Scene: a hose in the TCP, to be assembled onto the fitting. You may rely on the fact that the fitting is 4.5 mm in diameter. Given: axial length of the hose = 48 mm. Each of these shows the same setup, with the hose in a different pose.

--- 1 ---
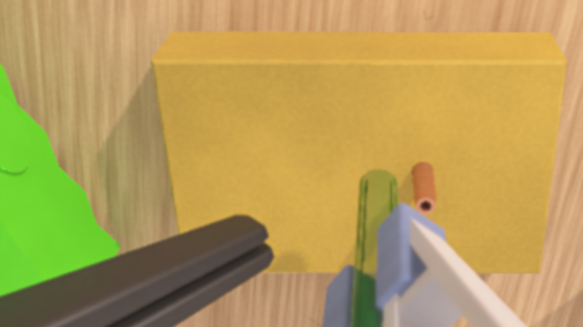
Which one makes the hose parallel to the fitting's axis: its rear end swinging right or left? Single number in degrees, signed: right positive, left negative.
0.0

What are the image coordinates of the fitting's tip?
[425, 206]

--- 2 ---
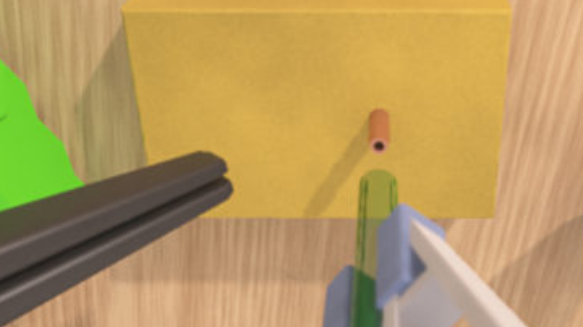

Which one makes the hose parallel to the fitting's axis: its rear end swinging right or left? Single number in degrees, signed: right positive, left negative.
0.0

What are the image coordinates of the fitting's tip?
[378, 146]

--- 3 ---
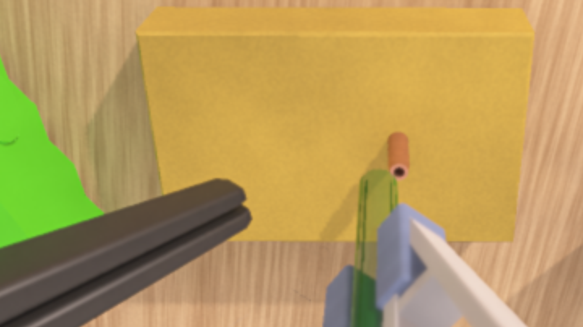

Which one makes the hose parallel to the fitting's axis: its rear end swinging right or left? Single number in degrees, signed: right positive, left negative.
0.0

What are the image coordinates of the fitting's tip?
[399, 172]

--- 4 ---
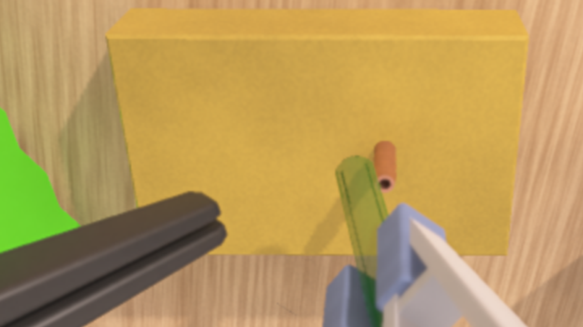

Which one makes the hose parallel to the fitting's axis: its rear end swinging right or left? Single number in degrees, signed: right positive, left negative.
-10.5

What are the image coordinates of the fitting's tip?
[384, 184]

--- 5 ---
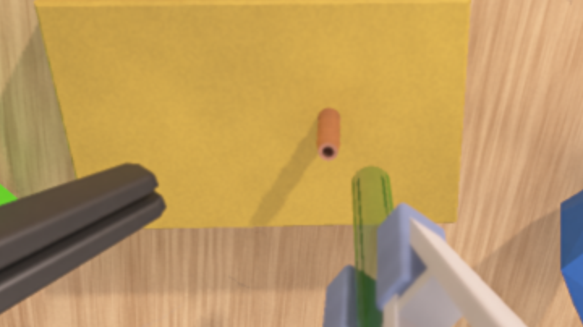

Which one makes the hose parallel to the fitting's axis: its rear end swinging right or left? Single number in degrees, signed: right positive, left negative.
-0.6

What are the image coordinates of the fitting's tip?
[328, 152]

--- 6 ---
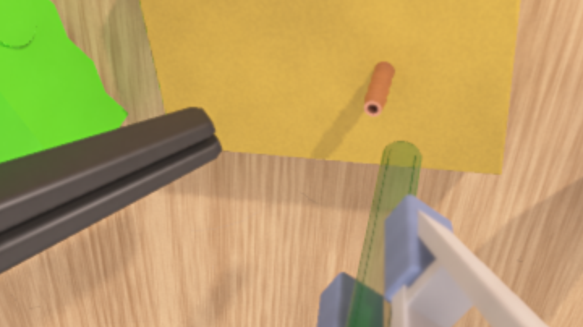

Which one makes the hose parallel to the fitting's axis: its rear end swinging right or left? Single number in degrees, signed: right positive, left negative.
-2.0

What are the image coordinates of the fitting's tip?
[372, 108]

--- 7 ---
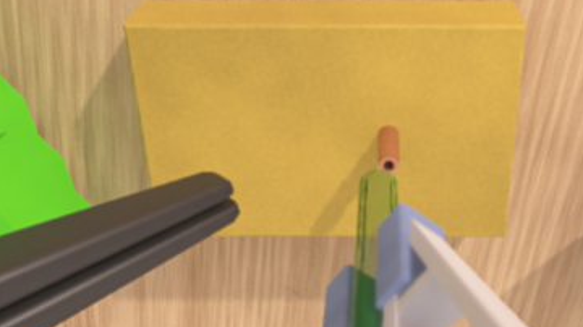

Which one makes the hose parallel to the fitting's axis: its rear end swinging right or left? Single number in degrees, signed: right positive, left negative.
0.0

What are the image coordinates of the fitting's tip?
[388, 165]
